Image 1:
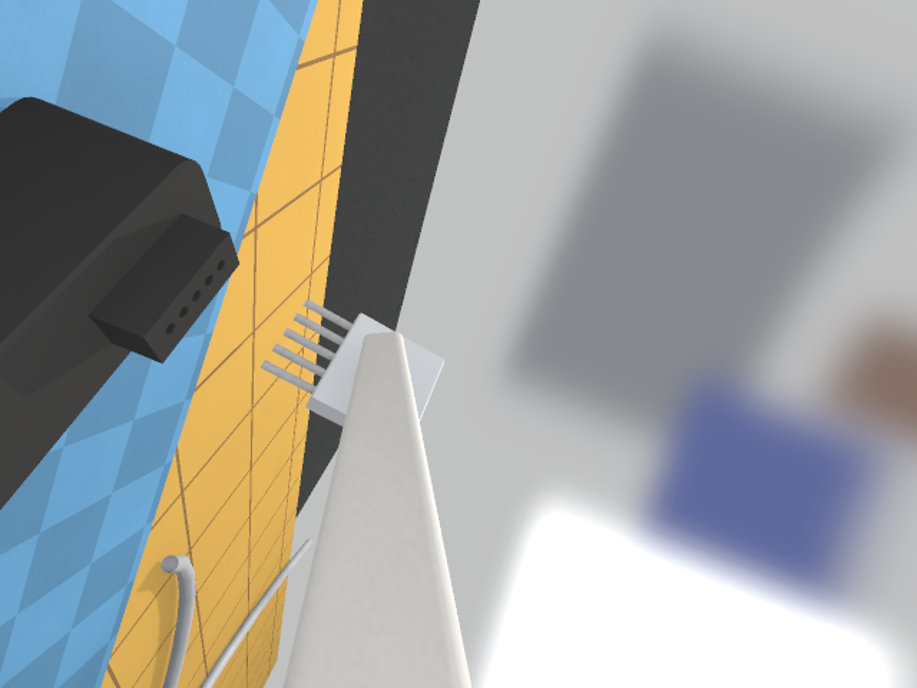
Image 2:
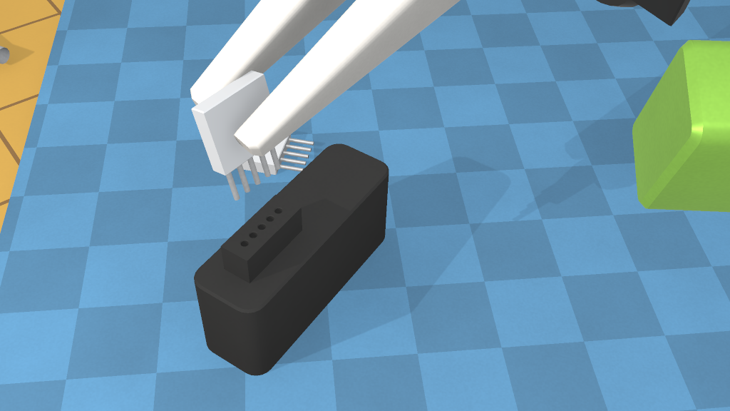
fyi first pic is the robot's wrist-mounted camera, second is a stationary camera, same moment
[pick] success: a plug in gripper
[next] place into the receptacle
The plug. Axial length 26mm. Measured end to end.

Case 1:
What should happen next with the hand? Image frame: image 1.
Tilt the plug's rear end 7 deg toward the top of the picture and 13 deg toward the viewer, pivoting on its tip. Roll it 7 deg anticlockwise, as seen from its rear end. Then guide it straight in.
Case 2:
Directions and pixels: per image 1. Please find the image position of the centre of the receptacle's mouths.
[197, 296]
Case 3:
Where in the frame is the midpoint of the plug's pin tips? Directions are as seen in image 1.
[285, 331]
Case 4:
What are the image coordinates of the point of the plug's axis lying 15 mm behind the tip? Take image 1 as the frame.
[366, 375]
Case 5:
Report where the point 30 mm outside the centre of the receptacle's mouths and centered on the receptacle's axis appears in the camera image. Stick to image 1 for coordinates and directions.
[365, 364]
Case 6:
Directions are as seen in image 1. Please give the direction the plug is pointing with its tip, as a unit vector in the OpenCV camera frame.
[-0.85, -0.49, -0.20]
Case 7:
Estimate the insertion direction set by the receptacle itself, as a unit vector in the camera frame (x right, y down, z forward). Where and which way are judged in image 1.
[-0.93, -0.37, 0.02]
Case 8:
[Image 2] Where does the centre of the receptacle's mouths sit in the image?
[261, 226]
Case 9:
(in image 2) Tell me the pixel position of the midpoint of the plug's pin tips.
[257, 183]
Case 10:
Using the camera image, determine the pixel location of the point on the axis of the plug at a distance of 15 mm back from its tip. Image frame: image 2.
[241, 131]
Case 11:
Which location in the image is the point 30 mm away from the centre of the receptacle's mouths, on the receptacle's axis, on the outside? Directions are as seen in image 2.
[253, 138]
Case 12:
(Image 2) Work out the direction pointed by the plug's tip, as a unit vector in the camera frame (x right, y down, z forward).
[0.18, 0.78, 0.59]
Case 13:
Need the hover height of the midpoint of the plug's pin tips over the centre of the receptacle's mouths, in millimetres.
15.8 mm
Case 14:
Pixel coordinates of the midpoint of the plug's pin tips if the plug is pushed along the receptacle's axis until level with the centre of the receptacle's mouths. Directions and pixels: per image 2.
[262, 226]
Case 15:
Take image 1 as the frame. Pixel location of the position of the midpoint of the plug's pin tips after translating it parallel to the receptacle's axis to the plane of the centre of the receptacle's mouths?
[196, 295]
